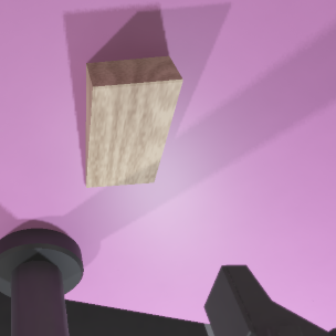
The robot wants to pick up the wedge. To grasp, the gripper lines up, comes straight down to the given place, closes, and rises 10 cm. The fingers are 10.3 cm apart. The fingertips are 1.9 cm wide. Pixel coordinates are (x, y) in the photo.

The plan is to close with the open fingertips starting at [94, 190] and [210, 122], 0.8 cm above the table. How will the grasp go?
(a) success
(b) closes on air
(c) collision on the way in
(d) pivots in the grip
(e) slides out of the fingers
e
